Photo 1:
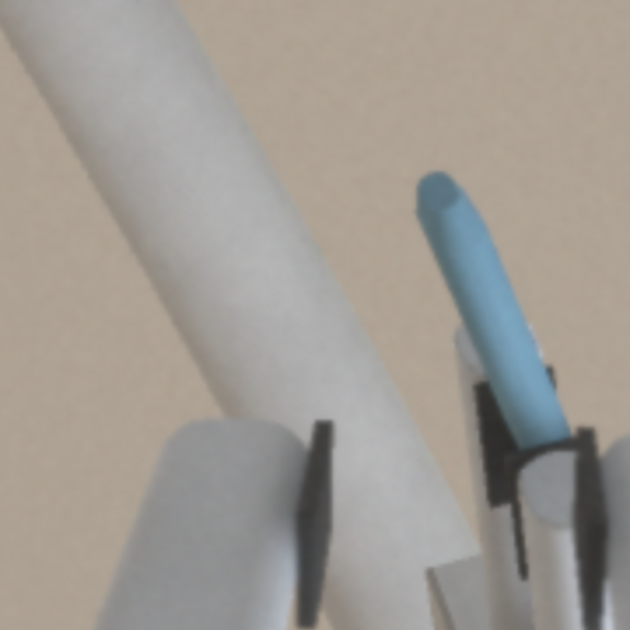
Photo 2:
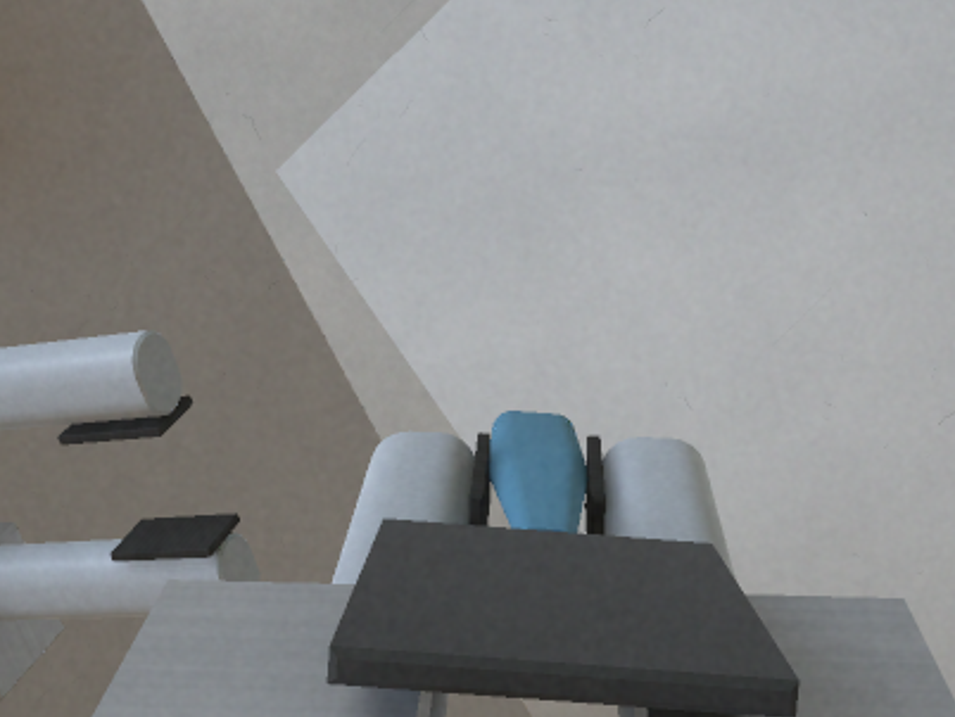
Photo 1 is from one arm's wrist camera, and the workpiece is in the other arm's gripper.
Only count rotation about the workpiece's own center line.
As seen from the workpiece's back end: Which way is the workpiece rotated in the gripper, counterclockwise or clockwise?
clockwise
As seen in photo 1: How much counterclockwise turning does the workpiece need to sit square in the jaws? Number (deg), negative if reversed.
-3
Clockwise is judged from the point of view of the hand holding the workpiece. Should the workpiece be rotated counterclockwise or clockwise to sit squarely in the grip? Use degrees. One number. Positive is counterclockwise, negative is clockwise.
3
